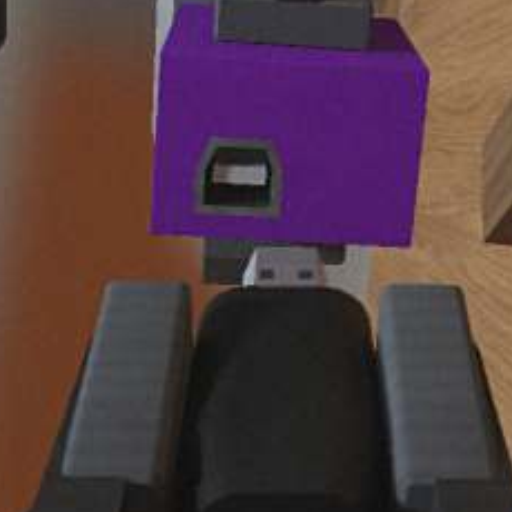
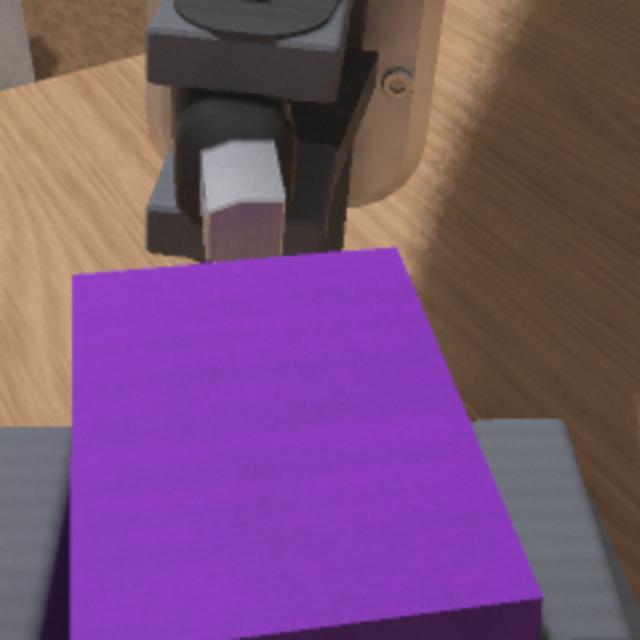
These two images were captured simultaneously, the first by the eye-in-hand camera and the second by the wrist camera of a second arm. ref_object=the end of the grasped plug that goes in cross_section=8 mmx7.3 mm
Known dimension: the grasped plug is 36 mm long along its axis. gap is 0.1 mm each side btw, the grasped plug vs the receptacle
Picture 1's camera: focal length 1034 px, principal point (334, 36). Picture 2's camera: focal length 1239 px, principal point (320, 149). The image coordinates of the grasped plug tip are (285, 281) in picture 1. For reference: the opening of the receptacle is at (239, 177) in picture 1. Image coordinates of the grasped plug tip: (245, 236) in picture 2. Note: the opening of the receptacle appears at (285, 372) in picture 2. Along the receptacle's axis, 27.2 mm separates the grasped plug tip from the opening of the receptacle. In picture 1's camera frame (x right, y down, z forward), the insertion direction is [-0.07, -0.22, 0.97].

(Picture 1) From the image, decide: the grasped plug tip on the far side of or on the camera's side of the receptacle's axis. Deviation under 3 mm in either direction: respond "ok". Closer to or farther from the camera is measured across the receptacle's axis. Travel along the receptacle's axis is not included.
ok

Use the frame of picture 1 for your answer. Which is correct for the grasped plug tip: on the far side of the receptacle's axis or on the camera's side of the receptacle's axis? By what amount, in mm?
0.5 mm to the far side

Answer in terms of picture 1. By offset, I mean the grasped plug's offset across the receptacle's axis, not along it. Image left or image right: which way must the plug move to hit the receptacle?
Image left

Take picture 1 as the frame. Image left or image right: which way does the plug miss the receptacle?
Image right

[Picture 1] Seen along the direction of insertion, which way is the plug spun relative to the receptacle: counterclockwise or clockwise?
It's spun counterclockwise.

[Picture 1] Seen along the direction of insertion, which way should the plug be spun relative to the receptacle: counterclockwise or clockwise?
It should be spun clockwise.

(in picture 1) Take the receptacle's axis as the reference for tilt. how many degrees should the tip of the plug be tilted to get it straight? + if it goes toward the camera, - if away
-2°
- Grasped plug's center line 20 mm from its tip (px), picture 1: (283, 405)
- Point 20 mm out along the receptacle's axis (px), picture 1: (235, 245)
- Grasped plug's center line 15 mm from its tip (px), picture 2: (234, 157)
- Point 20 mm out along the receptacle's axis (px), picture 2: (252, 231)
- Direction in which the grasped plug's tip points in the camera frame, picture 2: [0.13, 0.49, -0.86]
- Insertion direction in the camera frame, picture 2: [0.17, 0.47, -0.87]
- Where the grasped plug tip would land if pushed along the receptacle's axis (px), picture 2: (287, 425)
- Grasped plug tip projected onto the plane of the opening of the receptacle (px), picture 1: (280, 180)
